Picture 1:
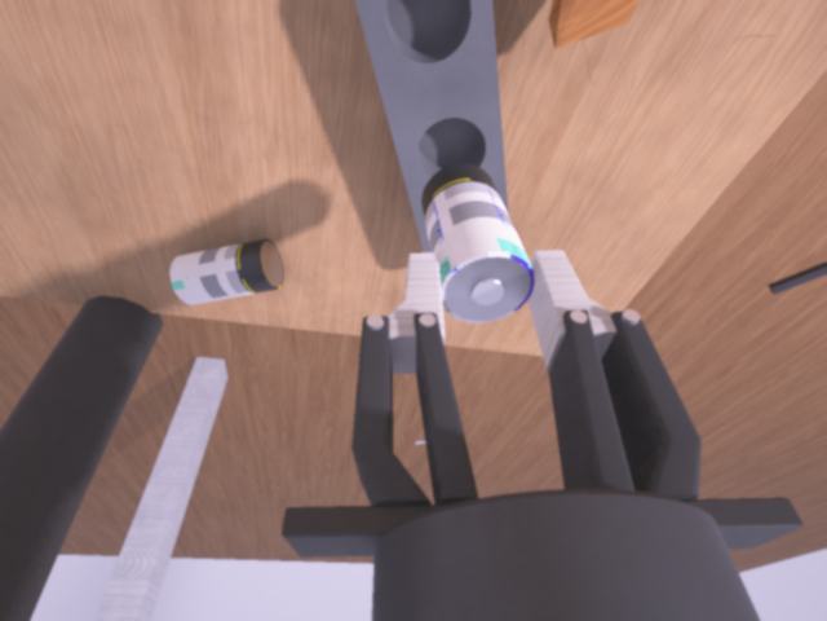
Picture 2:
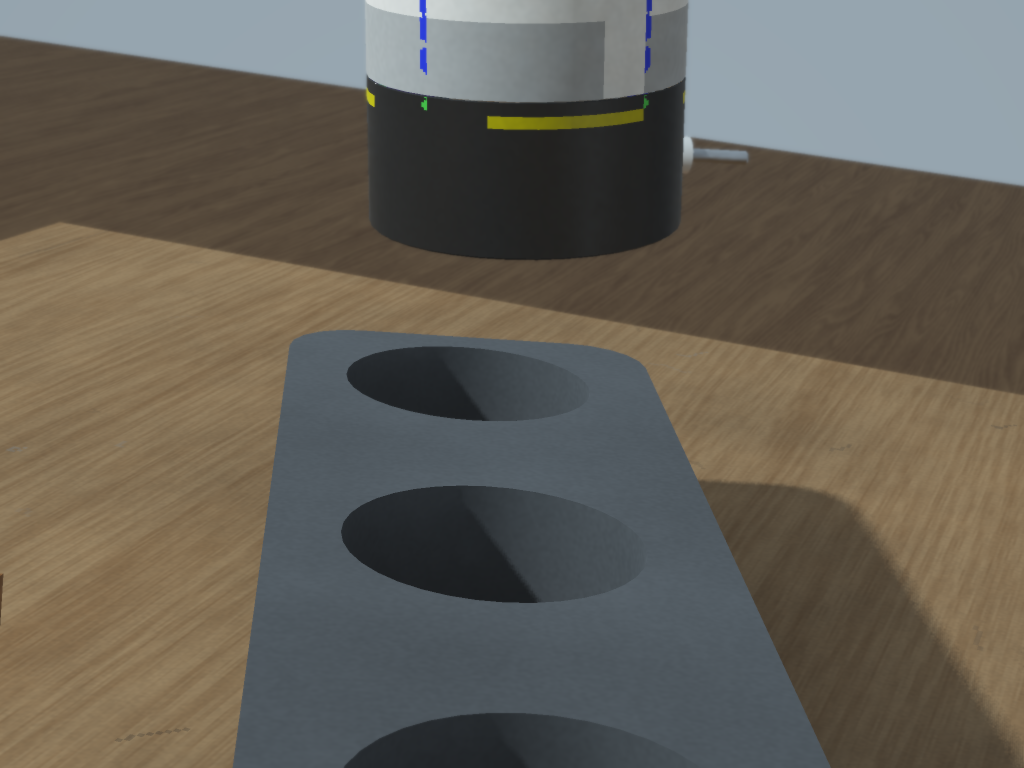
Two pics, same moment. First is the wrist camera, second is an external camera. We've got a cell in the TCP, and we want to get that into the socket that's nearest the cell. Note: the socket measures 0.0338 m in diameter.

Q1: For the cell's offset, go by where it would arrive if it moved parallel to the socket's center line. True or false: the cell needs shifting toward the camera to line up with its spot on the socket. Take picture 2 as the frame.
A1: True
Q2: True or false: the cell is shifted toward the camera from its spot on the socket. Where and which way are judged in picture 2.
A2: False
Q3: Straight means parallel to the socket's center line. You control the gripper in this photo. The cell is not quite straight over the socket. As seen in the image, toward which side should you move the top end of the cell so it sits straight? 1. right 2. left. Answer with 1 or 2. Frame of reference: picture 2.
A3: 1
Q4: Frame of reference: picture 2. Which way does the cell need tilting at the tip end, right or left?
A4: Left
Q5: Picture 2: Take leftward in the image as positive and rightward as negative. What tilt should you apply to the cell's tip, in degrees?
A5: 5°
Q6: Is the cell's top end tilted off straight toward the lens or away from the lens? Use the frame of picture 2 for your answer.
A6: Toward the lens, 2 degrees.
